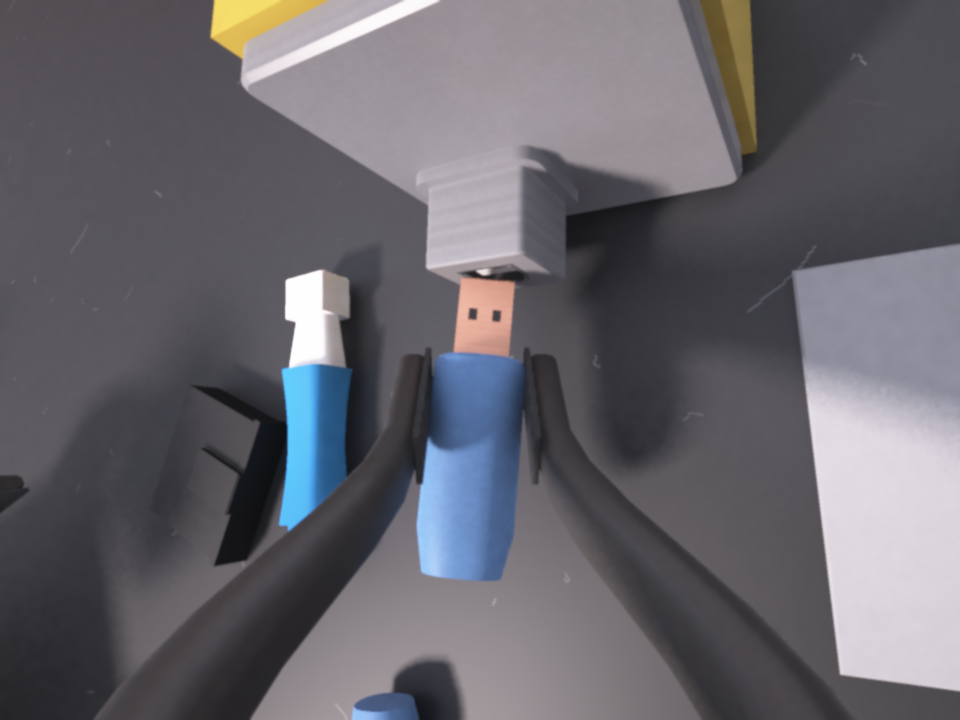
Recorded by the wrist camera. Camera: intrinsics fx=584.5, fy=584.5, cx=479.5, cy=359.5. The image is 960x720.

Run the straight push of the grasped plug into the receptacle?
Not yet. Tilt the grasped plug's back end 3.6° right and 5.0° to the far side, pivoting on its tip. Roll it 30.5° counterclockwise, as seen from its back end. Move the grasped plug 1.5 mm right and 0.6 mm to the far side. Then guide it straight in.
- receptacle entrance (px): (497, 275)
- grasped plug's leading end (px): (487, 287)
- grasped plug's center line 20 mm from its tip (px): (476, 414)
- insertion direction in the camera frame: [0.02, -0.99, 0.15]
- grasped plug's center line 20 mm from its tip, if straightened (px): (484, 415)
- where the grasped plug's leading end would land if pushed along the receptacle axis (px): (487, 274)
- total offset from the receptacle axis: 1.6 mm
